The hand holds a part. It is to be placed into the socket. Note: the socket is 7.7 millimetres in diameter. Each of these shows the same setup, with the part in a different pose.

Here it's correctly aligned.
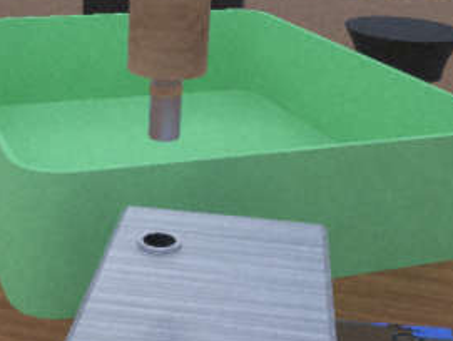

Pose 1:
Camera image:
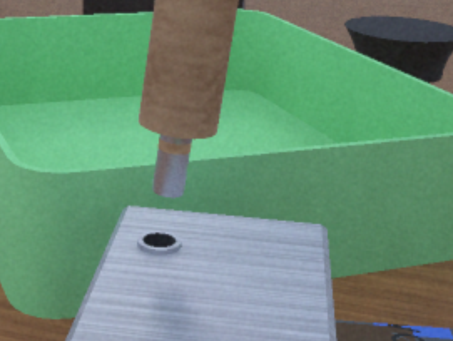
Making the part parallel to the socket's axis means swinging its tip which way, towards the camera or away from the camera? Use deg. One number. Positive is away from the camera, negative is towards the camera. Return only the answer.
1
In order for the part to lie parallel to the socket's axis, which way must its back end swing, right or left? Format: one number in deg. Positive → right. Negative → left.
-5
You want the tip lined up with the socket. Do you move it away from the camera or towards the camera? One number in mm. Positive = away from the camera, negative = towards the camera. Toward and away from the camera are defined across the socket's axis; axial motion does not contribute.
3.9

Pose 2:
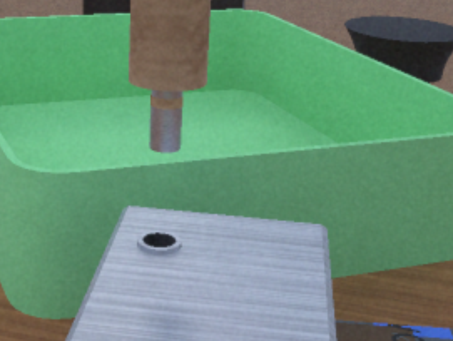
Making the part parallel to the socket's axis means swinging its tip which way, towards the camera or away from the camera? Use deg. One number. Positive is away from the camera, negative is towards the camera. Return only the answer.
2
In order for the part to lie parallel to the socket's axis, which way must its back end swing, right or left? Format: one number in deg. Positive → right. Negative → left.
0
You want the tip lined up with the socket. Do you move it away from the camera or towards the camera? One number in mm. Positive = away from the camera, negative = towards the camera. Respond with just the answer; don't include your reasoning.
-1.6

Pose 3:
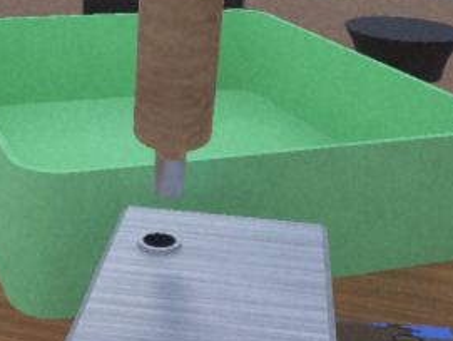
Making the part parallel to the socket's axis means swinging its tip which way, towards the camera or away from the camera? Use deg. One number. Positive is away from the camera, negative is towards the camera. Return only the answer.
-12
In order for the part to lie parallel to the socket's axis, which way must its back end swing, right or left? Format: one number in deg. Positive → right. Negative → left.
-1
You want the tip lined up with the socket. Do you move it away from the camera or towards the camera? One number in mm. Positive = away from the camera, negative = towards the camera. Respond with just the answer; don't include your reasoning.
-1.9

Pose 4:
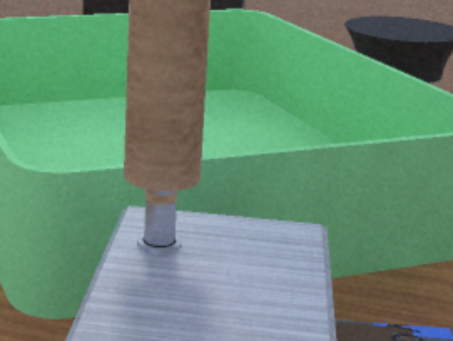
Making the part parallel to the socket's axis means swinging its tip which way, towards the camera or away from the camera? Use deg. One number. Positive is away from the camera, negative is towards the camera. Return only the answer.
0
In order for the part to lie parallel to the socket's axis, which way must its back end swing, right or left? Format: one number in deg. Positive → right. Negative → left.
0
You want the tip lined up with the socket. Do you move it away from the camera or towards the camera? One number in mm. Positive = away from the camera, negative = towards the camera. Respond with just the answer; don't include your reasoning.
0.0

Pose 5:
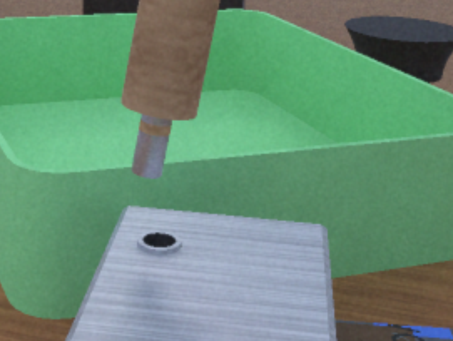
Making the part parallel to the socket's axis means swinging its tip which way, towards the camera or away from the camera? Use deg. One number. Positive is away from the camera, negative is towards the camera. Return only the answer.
4
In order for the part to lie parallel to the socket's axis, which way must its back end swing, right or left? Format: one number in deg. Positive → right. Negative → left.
-8
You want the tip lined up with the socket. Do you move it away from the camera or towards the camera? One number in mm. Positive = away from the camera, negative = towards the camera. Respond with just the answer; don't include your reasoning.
-2.9

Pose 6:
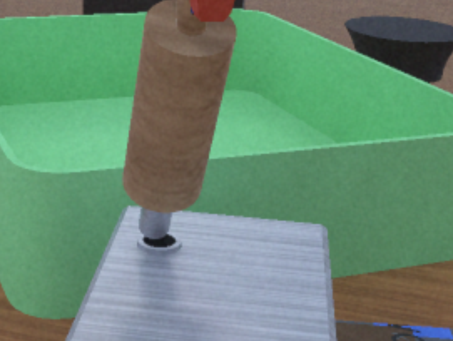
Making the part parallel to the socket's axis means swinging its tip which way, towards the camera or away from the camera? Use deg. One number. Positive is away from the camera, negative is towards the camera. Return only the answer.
-26
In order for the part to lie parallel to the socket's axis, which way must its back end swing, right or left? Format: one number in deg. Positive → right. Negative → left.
-5
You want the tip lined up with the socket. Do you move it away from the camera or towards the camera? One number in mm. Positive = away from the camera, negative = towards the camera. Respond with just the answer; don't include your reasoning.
0.2

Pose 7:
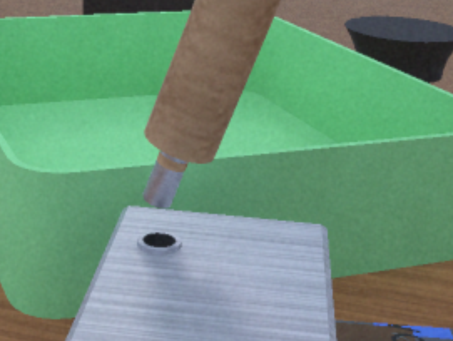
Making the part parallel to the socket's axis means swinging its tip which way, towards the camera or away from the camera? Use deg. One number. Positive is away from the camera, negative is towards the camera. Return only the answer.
-4
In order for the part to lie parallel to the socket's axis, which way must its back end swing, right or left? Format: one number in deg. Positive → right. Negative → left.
-18
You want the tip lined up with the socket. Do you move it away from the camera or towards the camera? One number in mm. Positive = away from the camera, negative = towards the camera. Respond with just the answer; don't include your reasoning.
-8.1
